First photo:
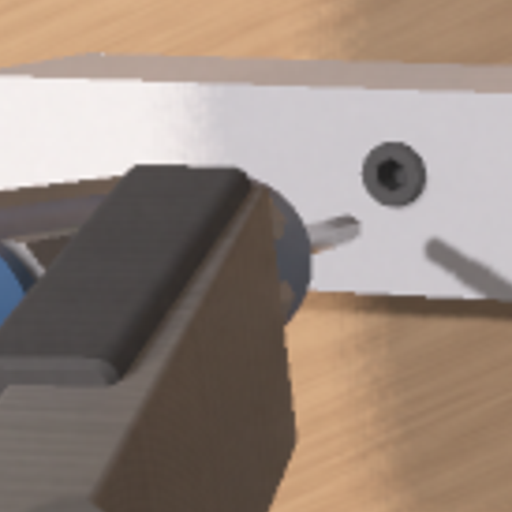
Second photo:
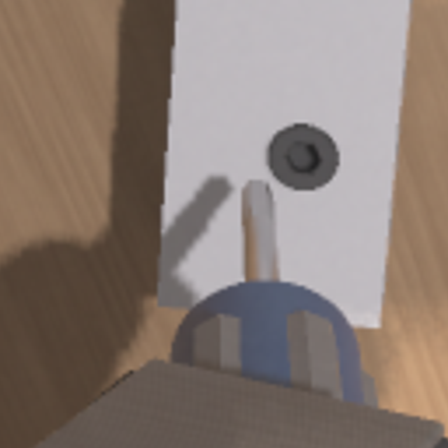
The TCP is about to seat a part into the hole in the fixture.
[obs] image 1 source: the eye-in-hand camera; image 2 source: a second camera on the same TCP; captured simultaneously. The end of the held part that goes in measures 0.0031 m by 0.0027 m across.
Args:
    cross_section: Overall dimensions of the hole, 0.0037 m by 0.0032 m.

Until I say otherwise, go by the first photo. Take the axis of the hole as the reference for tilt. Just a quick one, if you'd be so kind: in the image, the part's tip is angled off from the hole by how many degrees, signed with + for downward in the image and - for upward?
+2°

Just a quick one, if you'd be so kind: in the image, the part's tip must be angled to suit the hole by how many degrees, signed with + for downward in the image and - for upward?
-2°

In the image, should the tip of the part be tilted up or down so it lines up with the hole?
up

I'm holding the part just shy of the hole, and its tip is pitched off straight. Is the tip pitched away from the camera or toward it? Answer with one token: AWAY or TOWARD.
AWAY

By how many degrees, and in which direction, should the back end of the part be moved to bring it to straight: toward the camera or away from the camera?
12°, away from the camera

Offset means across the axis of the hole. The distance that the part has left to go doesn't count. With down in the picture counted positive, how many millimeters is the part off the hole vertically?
4 mm

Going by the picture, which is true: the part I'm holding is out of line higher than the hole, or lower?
lower
